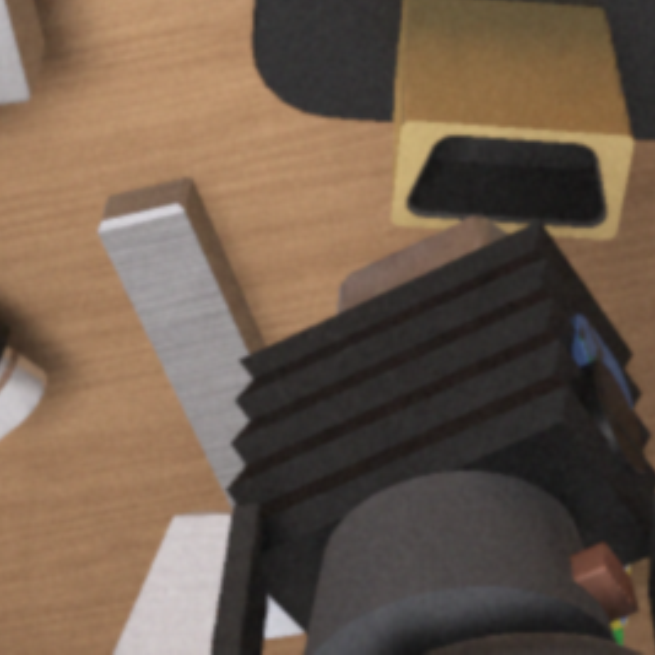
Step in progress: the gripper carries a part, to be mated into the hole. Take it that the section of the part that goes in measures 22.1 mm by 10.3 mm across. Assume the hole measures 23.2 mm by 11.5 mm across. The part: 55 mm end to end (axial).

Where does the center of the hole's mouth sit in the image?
(511, 181)

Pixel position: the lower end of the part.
(433, 277)

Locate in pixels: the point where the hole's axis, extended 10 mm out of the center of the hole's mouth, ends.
(516, 241)

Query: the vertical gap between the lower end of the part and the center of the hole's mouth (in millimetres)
22.3 mm

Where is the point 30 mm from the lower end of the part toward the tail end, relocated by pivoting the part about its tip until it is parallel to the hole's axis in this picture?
(435, 547)

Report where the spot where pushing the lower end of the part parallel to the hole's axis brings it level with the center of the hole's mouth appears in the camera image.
(431, 135)

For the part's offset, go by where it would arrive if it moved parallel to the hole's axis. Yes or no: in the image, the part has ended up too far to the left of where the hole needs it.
Yes

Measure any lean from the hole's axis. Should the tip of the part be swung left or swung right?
It should be swung right.

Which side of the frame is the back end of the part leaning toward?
Right

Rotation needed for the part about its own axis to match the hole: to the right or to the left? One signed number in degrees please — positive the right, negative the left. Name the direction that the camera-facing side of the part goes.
35

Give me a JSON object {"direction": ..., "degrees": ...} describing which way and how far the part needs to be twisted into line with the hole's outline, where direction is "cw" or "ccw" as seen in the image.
{"direction": "cw", "degrees": 35}

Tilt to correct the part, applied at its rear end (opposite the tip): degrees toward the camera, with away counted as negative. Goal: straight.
2°

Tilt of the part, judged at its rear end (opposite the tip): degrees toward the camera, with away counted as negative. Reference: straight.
-2°

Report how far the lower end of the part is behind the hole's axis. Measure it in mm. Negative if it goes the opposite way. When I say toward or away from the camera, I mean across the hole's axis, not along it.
-7.2

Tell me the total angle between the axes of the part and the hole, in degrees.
3 degrees
